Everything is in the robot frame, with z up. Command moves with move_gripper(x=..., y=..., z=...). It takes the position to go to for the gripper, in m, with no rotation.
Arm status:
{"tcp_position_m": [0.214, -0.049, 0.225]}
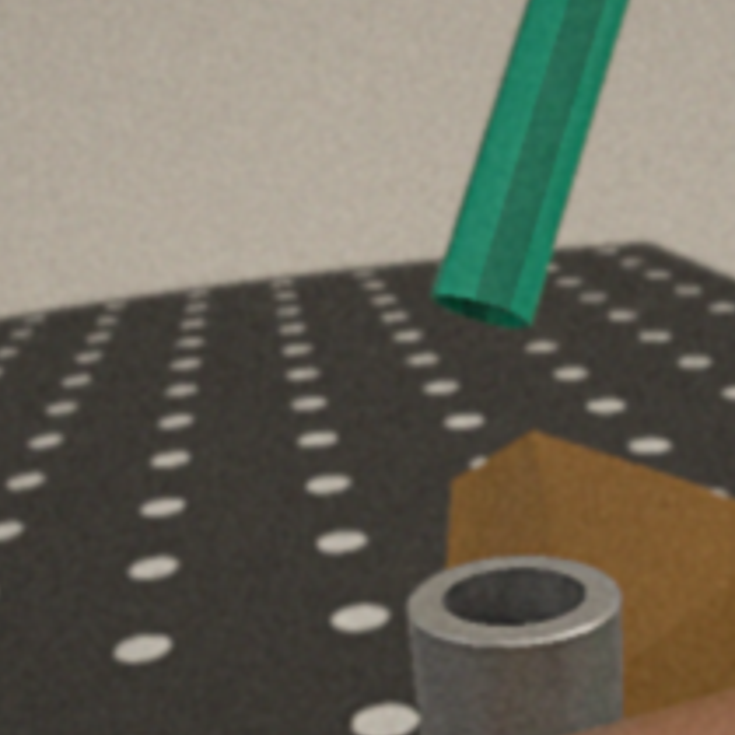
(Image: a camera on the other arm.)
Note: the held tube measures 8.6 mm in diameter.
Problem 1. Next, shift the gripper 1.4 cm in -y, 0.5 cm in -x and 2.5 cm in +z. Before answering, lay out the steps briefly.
Now at [0.214, -0.049, 0.225]
Move by [-0.005, -0.014, 0.025]
x: 0.214 - 0.005 = 0.209
y: -0.049 - 0.014 = -0.063
z: 0.225 + 0.025 = 0.250
Final answer: move_gripper(x=0.209, y=-0.063, z=0.250)
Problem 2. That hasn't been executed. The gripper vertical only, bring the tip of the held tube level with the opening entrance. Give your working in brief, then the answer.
Now at [0.214, -0.049, 0.225]
Move by [0.000, 0.000, -0.028]
x: 0.214 + 0.000 = 0.214
y: -0.049 + 0.000 = -0.049
z: 0.225 - 0.028 = 0.197
Final answer: move_gripper(x=0.214, y=-0.049, z=0.197)
